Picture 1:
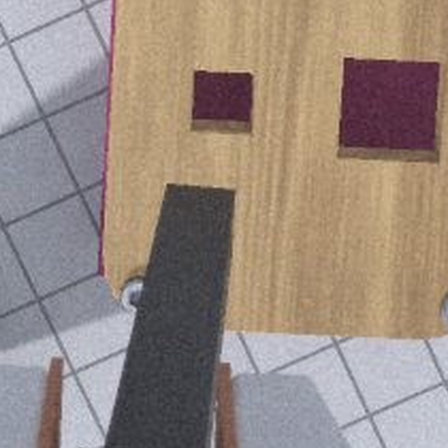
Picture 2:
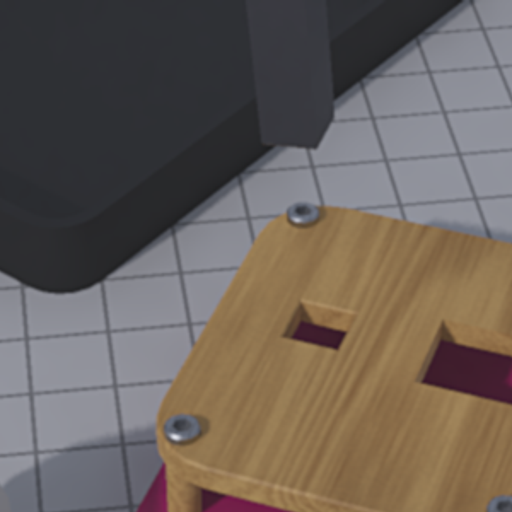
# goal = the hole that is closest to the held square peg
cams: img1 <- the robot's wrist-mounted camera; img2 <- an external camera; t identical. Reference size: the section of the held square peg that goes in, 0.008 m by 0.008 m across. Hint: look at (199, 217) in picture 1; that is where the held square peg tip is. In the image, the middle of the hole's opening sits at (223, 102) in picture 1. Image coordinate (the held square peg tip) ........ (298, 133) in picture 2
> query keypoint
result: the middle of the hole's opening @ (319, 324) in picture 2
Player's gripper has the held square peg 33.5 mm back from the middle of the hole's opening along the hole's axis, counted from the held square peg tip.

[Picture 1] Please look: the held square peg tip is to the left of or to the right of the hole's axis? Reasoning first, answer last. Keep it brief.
Leading end at (199, 217), hole at (223, 102)
Gap along the axis ≈ 33.5 mm
Pushed straight in, it lands at (194, 101)
Its miss has a component of 28.4 px to the left
Scale that way ≈ 6.9 px/mm
Offset = 28.4 / 6.9 = 4.1 mm
So: Left
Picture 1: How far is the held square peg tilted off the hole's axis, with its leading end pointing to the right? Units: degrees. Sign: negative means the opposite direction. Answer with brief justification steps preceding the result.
Leading end at (199, 217)
30 mm back along its center line: (172, 380)
If it were straight, that would be at (206, 380)
The difference has a component of 34.8 px to the left
At about 10.82 px/mm, that's 34.8 / 10.82 = 3.2 mm
Its rear end leans asin(3.2 / 30) = 6° that way, so its leading end points to the right
So: 6
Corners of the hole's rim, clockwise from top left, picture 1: (194, 71), (255, 74), (252, 133), (191, 130)
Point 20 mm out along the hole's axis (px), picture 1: (229, 165)
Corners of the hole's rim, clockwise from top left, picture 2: (301, 300), (356, 313), (338, 349), (282, 336)
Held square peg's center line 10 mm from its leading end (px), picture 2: (292, 70)
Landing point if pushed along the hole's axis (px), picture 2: (293, 318)
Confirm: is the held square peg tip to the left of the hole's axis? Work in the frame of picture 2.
Yes
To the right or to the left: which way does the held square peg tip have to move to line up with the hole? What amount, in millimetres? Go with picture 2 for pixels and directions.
4.0 mm right
